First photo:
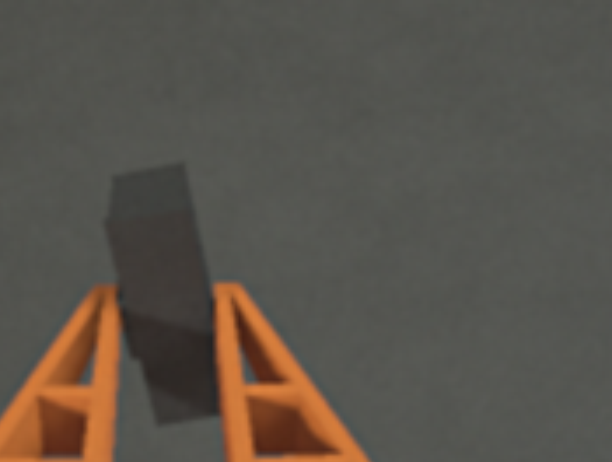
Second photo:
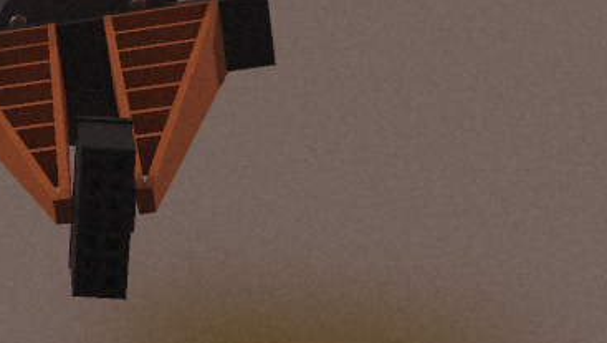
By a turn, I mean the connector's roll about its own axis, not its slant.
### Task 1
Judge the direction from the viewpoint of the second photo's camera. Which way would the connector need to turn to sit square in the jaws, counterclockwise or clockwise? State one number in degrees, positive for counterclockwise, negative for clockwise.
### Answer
+11

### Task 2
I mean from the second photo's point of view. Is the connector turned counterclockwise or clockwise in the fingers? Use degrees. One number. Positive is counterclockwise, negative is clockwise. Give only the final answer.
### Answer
-11

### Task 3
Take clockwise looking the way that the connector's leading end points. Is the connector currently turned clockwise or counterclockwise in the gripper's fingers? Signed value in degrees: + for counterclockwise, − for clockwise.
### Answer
+11

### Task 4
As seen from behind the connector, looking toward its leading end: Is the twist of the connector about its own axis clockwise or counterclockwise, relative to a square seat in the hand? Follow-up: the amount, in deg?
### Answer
11 degrees counterclockwise
